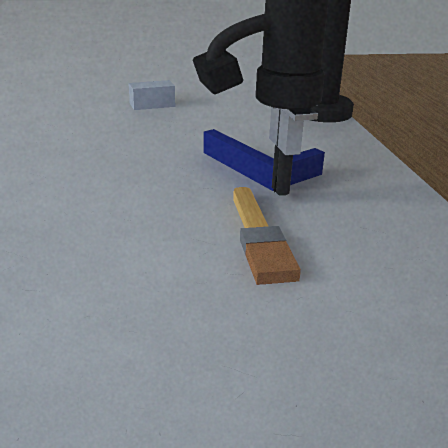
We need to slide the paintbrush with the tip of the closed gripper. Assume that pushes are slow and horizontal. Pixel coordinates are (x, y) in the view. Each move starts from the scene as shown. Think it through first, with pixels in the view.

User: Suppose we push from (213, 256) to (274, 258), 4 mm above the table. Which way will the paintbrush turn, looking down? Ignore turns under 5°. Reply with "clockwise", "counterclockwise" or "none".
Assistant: Center of mass: (259, 234)
Looking along the push, its line passes 37 mm right of the center of mass.
Pushing on the right turns it counterclockwise.
Answer: counterclockwise

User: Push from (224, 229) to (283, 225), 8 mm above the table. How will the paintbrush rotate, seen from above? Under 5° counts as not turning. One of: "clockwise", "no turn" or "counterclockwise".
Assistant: Center of mass: (259, 234)
Looking along the push, its line passes 11 mm left of the center of mass.
Pushing on the left turns it clockwise.
Answer: clockwise

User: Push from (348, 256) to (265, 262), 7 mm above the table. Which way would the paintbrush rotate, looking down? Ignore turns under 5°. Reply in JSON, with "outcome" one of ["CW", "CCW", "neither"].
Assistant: Center of mass: (259, 234)
Looking along the push, its line passes 47 mm left of the center of mass.
Pushing on the left turns it clockwise.
Answer: {"outcome": "CW"}
